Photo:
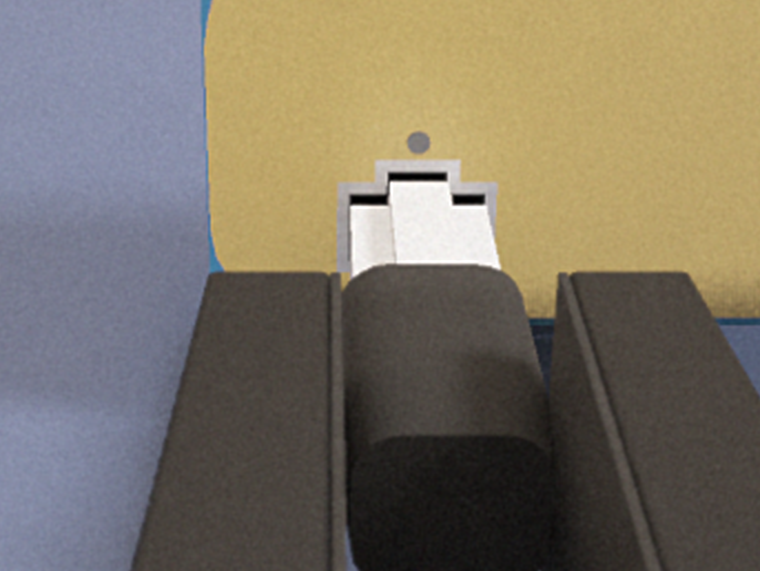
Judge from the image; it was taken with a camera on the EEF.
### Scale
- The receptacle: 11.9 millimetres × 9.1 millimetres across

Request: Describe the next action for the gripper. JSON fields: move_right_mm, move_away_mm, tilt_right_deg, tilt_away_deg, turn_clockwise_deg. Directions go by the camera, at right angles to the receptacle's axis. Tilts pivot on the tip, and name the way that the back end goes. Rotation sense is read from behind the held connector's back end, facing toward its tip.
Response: {"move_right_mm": 0.0, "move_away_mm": -0.1, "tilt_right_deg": 0, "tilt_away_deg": 0, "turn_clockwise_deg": 0}

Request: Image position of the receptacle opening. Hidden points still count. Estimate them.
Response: (416, 227)

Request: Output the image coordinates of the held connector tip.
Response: (417, 237)

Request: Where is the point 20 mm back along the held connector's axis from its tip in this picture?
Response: (434, 374)

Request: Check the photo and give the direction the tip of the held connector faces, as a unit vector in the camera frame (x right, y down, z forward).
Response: [0.00, -0.36, 0.93]

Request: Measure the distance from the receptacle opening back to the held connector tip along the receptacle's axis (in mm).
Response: 1.6

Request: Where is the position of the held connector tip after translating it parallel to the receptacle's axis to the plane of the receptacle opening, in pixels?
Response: (416, 228)
